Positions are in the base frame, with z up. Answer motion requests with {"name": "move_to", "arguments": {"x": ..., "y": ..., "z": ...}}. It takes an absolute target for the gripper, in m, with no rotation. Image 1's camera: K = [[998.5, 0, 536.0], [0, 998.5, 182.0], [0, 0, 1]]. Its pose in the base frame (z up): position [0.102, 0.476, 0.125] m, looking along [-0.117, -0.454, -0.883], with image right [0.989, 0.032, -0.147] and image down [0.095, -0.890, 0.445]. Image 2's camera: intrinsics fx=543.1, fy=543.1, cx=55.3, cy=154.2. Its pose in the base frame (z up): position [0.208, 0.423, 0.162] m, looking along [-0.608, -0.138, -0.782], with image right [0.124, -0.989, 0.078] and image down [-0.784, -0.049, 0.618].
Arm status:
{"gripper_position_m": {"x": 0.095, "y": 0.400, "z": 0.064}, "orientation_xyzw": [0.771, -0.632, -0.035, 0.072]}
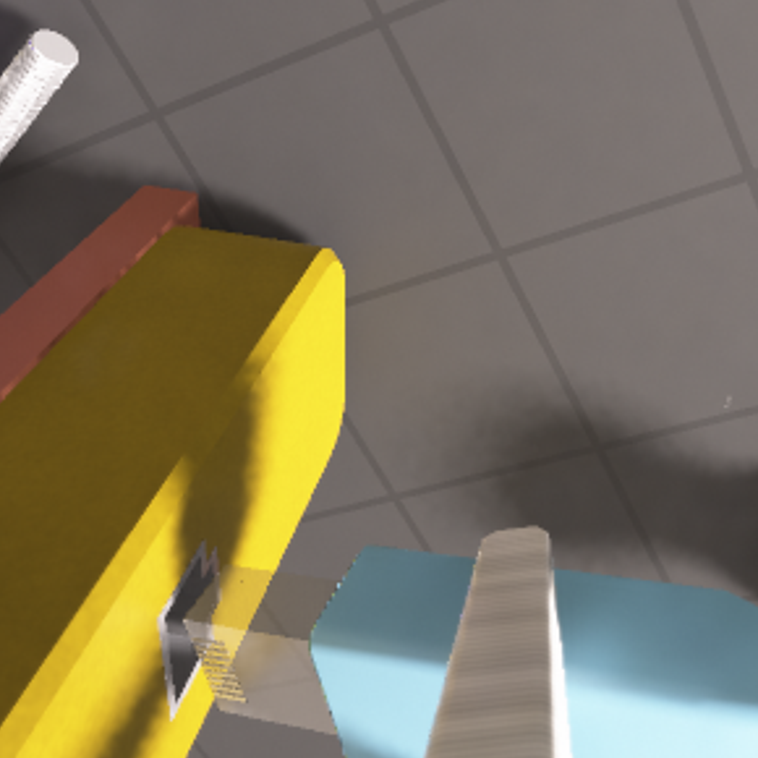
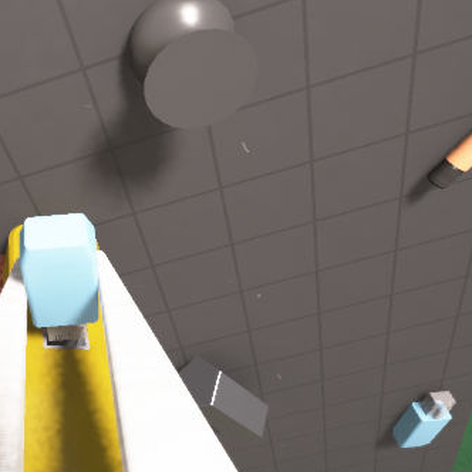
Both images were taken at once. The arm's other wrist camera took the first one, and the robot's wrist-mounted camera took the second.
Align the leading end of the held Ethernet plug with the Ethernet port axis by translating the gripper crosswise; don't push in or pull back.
{"name": "move_to", "arguments": {"x": 0.095, "y": 0.400, "z": 0.064}}
